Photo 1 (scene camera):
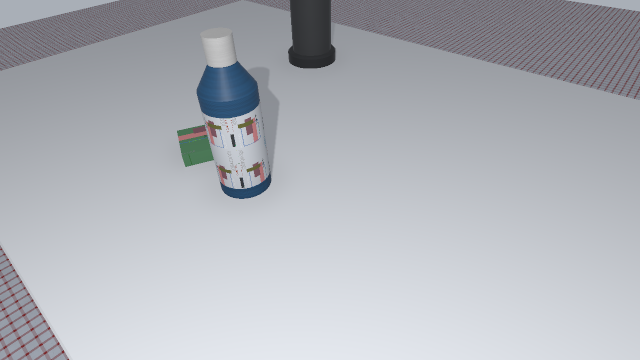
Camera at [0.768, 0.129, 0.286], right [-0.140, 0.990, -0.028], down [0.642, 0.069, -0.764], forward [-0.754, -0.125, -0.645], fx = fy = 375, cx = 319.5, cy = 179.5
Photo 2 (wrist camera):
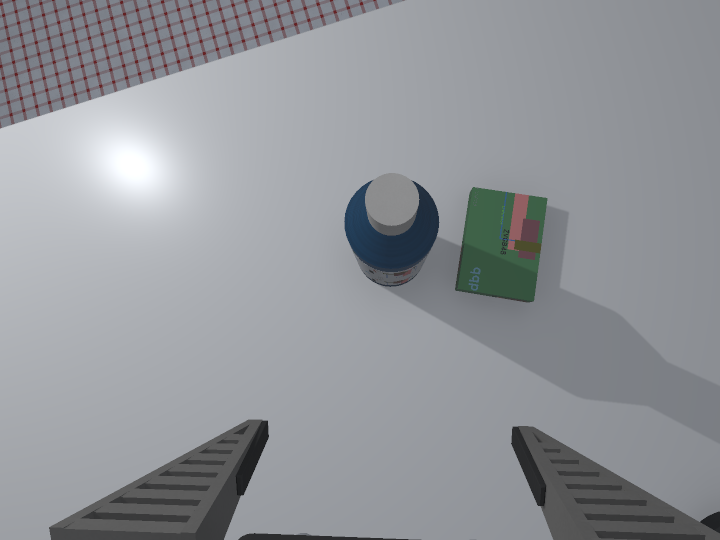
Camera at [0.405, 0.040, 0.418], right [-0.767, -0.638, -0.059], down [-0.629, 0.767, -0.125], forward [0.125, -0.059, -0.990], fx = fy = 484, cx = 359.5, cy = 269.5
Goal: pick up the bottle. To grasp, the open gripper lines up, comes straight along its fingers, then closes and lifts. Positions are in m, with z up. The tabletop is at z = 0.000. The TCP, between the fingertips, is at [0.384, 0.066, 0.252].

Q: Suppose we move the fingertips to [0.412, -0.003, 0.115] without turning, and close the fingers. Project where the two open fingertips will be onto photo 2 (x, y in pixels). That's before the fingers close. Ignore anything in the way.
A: [359, 270] and [488, 271]

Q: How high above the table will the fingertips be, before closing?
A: 0.115 m

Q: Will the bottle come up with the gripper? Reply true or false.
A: false
